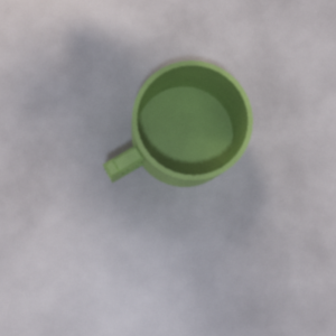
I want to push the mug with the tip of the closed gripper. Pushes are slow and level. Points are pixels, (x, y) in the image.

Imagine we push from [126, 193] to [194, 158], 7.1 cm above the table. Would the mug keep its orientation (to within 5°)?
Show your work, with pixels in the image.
In the image, it goes mostly right.
The center of mass is at [180, 132]. Projected to the push's height, it's at [184, 124].
The push's line passes below the center of mass.
Pushing right, below the center of mass, turns it counterclockwise.
Answer: No
